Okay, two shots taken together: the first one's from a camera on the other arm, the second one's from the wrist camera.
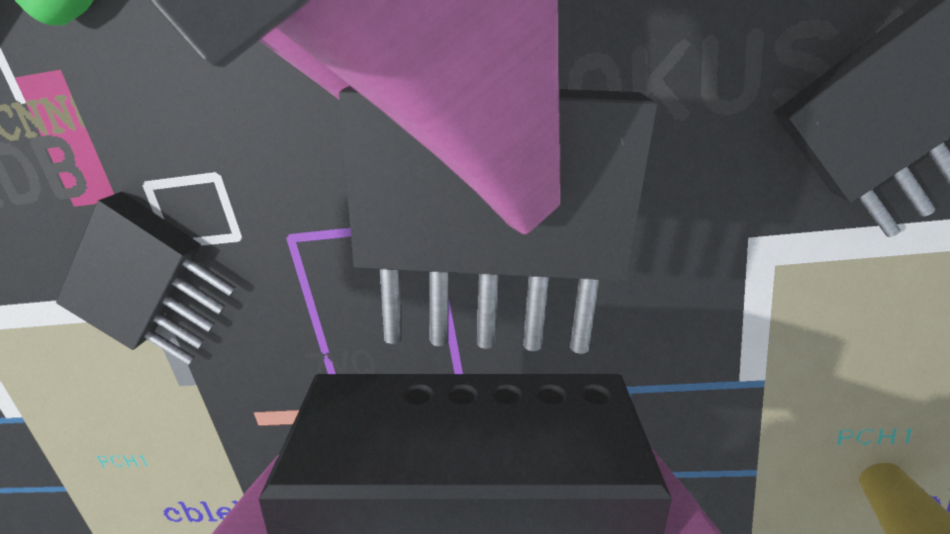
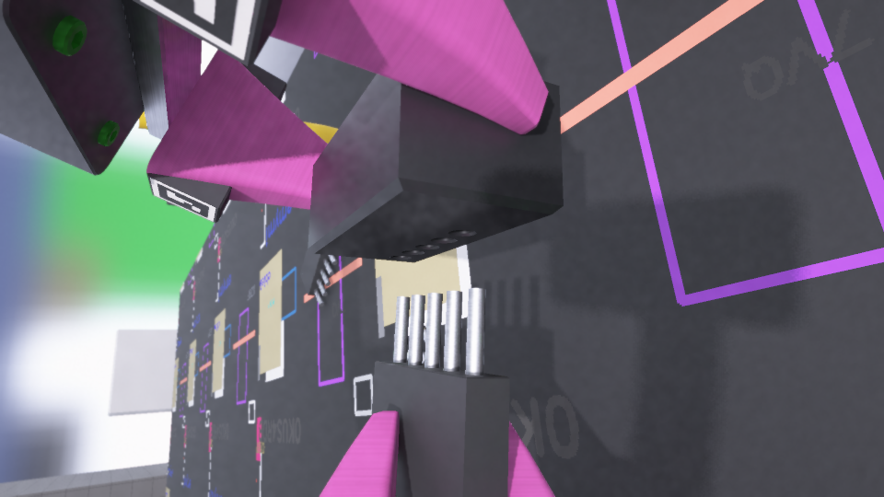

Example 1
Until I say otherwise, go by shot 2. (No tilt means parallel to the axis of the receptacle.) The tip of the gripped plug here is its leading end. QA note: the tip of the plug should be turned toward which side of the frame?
Left

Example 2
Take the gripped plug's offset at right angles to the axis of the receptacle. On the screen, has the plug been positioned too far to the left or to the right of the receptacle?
It has been positioned too far to the right.

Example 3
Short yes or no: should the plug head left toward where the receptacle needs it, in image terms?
Yes

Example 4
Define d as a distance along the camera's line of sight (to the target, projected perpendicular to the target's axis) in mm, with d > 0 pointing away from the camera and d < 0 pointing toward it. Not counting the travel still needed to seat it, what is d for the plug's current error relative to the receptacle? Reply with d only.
-3.4

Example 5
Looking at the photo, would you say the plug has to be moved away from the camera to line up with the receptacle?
Yes
